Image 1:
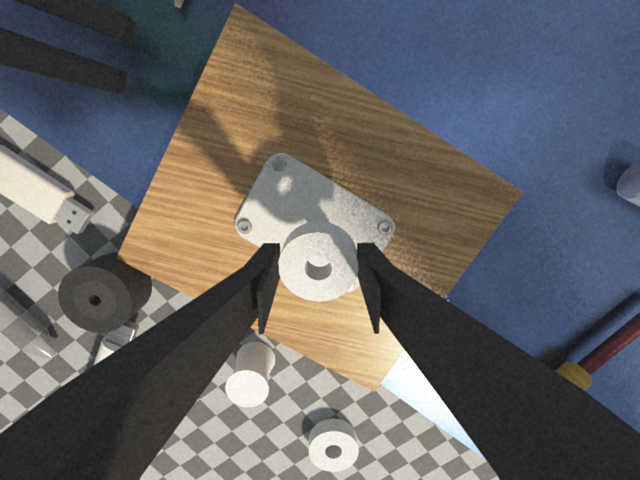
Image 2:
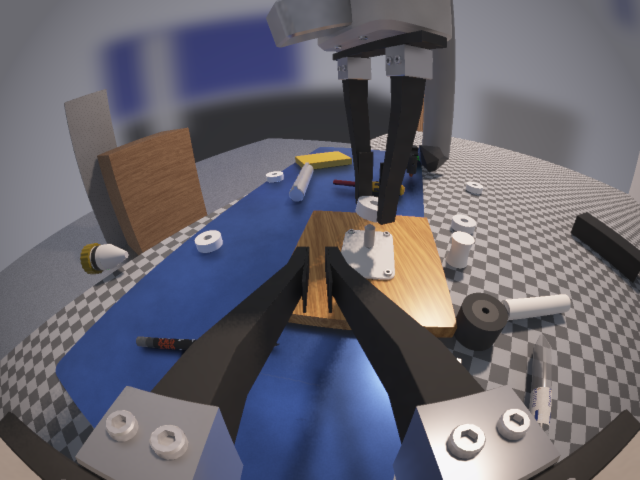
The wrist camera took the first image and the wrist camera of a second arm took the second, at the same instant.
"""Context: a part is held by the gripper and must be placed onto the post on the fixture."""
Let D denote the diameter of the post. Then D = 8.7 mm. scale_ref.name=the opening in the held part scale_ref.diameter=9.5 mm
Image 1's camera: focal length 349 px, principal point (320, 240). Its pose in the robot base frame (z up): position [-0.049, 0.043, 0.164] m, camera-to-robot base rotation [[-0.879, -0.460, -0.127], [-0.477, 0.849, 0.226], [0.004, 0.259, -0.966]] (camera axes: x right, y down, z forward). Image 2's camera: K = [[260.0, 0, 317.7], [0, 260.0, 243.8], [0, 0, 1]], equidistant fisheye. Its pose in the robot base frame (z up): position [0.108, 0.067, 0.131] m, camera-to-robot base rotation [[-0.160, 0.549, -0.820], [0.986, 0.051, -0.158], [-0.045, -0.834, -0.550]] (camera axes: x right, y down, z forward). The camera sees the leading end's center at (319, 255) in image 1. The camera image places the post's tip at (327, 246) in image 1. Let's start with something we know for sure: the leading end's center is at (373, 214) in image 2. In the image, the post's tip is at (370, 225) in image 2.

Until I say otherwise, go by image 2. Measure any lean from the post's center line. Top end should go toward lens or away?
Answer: toward
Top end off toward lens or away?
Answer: away
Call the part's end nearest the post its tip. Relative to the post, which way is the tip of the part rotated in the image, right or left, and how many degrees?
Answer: Left, 11 degrees
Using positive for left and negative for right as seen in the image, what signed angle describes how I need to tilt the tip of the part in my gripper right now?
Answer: -11°
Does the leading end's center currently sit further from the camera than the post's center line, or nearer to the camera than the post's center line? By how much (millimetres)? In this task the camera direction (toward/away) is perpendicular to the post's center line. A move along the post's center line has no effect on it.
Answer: 3 mm nearer
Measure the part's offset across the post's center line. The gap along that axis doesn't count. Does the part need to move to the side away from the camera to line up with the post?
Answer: Yes
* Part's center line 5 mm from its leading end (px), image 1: (318, 262)
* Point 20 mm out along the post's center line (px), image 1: (329, 263)
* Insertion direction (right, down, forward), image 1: [0.00, -0.26, 0.97]
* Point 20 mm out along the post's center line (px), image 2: (371, 202)
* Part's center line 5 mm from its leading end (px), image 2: (374, 208)
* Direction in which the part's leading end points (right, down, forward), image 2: [-0.16, 0.84, 0.52]
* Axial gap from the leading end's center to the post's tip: 11 mm
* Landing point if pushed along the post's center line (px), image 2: (372, 227)
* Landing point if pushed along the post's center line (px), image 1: (319, 246)
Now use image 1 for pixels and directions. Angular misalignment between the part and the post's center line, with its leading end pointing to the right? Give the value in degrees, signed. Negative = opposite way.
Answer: 3
